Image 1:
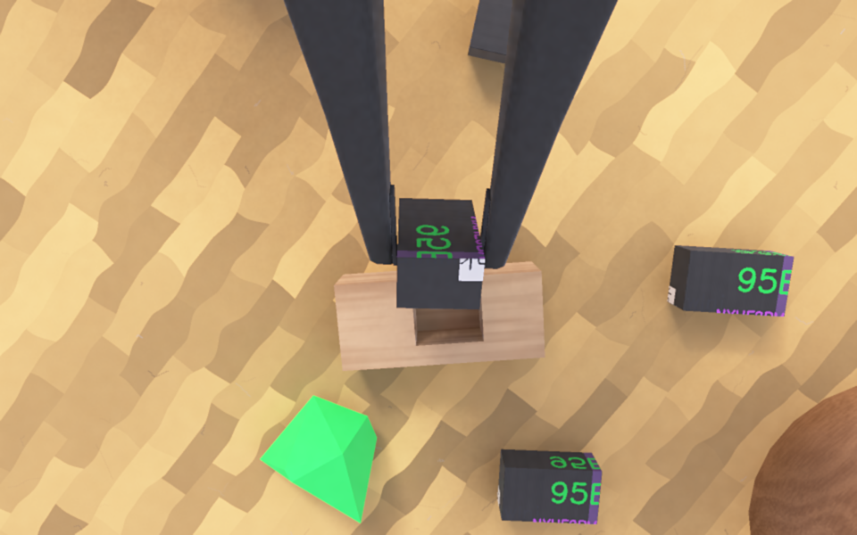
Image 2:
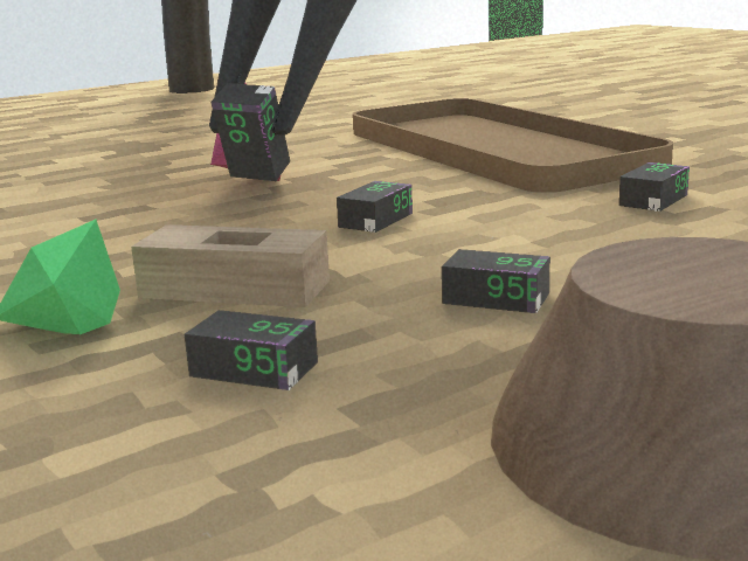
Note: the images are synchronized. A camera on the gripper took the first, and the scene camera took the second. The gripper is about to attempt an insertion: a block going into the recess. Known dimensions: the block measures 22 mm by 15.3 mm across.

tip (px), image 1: [434, 221]
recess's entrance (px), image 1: [448, 319]
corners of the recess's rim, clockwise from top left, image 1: [411, 297], [481, 293], [484, 341], [415, 345]
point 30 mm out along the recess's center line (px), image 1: [450, 344]
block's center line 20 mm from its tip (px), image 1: [437, 252]
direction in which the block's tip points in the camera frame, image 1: [-0.04, -0.51, 0.86]
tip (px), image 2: [260, 169]
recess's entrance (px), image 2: [236, 238]
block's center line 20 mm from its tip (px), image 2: [251, 129]
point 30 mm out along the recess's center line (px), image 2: [229, 165]
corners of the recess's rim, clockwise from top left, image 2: [200, 243], [218, 230], [272, 232], [256, 245]
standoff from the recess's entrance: 20 mm
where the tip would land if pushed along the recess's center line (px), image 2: [264, 213]
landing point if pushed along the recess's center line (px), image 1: [434, 216]
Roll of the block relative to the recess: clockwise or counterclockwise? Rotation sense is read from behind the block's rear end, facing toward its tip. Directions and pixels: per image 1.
clockwise
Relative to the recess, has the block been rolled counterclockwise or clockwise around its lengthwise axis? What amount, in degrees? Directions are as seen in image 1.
6.3° clockwise
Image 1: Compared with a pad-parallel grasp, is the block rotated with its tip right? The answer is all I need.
no
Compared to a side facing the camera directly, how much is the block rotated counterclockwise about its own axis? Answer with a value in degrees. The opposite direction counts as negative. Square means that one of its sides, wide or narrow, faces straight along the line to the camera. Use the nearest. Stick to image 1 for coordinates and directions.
-6.8
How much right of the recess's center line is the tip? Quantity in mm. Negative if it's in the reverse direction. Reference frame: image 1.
-5
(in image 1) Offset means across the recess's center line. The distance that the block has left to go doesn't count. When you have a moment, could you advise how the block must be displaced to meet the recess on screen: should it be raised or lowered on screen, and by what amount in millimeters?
Lowered, 36 mm
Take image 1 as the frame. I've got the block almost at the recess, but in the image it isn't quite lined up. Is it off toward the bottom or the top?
top
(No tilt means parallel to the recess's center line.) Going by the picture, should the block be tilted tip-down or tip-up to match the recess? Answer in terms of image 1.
tip-down
